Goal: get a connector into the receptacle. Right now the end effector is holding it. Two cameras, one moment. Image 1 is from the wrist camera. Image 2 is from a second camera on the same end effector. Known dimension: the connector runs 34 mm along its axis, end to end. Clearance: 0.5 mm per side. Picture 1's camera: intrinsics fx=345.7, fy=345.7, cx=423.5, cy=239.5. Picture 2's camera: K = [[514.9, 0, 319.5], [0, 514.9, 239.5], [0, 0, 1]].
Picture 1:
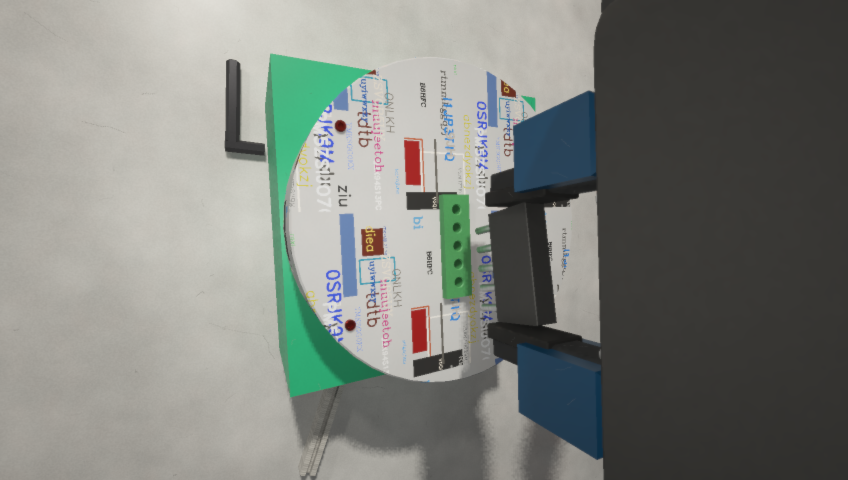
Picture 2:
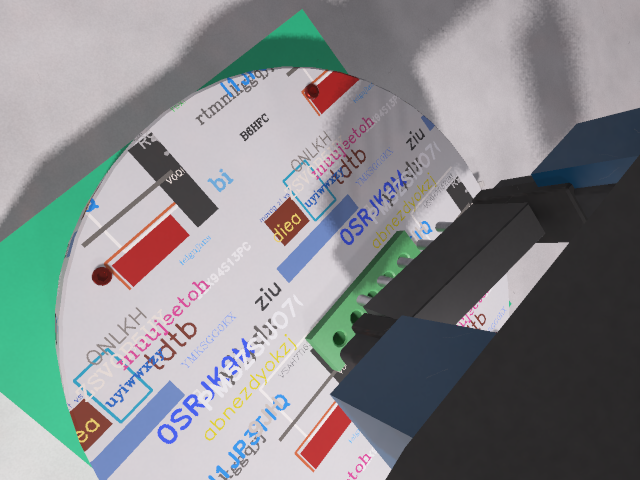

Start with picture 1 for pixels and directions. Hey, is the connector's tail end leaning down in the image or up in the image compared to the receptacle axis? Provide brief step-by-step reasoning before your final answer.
Leading end at (481, 268)
30 mm back along its center line: (532, 263)
If it were straight, that would be at (532, 277)
The difference has a component of 14.0 px up in the image
At about 2.9 px/mm, that's 14.0 / 2.9 = 4.8 mm
Its tail end leans asin(4.8 / 30) = 9° that way, so its leading end points down in the image
Answer: up
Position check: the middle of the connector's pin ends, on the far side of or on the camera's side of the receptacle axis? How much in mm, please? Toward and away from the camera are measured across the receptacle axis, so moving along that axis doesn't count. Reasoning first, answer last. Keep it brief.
Picture 1: leading end at (481, 268), receptacle at (458, 246)
Picture 2: leading end at (401, 262), receptacle at (373, 297)
Let g be the gap along the axis, d the offset away from picture 1's camera, and s the offset downward in picture 1
s ≈ 8.3 mm
In picture 1 it looks 10.4 mm out along the axis: 0.53 g + 0.85 d - 0.04 s = 10.4
In picture 2 it looks 7.2 mm out along the axis: 0.57 g - 0.51 d + 0.64 s = 7.2
Solving: g = 9.4 mm, d = 6.8 mm
Answer: 6.8 mm to the far side
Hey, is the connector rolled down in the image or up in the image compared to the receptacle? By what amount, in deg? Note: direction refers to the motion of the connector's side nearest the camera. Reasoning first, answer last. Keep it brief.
Across its leading end, its midline runs from (477, 227) to (484, 310)
Matched to the receptacle, that would run from (476, 227) to (486, 310)
So it's rolled about 3° up in the image
Answer: 3 deg up
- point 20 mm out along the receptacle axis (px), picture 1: (485, 248)
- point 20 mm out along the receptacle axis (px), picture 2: (417, 301)
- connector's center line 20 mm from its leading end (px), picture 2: (443, 269)
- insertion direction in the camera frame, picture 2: [-0.48, 0.05, 0.87]
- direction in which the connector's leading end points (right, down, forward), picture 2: [-0.37, -0.04, 0.93]
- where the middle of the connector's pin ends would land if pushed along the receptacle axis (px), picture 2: (382, 262)
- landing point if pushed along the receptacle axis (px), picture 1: (468, 266)
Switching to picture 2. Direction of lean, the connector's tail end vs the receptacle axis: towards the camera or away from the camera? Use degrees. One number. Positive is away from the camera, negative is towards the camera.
-7
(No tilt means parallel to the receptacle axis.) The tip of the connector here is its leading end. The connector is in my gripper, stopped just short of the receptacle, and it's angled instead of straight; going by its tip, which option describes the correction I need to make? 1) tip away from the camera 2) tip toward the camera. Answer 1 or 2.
2
